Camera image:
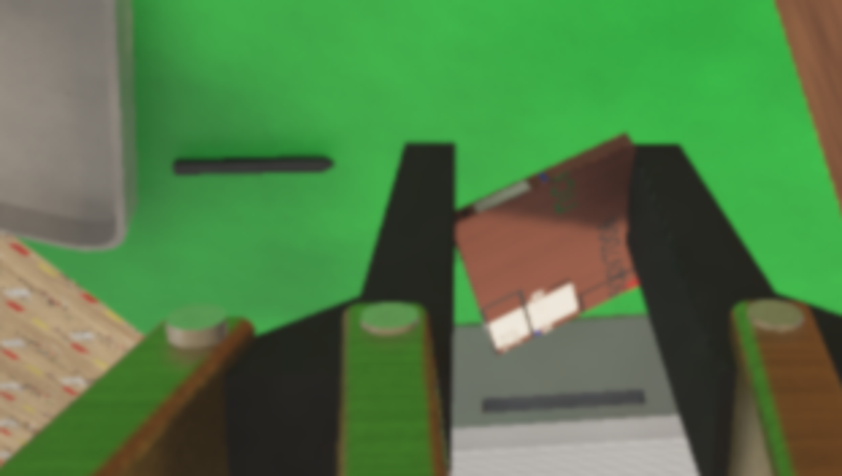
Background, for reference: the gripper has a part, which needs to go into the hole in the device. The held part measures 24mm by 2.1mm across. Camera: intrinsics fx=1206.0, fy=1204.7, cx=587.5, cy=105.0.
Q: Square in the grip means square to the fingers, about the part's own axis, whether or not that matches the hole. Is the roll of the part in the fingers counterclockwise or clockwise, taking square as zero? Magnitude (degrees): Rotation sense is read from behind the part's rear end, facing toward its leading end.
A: Counterclockwise, 23 deg

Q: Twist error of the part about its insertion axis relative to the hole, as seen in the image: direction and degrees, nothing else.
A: counterclockwise 23°

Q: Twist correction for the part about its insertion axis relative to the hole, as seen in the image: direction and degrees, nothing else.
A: clockwise 23°

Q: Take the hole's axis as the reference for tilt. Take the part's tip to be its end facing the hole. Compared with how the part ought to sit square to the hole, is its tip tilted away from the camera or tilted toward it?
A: Away from the camera

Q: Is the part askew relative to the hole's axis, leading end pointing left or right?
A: Right

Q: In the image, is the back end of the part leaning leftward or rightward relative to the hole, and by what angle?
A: Leftward, 6°

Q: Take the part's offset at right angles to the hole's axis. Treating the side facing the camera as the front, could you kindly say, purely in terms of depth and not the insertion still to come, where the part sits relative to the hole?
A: Behind it

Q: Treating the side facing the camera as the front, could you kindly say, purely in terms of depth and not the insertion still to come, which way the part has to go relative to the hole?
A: Toward the front

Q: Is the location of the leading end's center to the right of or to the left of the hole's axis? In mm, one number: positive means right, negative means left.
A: +1.5

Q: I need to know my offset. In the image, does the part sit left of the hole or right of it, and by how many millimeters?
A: Right of it, 1.5 mm
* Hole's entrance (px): (563, 401)
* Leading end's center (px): (571, 312)
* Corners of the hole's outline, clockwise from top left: (481, 398), (643, 389), (645, 403), (481, 413)
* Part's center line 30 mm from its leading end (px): (543, 187)
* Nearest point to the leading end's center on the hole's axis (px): (561, 333)
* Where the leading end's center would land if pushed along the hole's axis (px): (573, 380)
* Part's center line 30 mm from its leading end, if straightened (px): (569, 174)
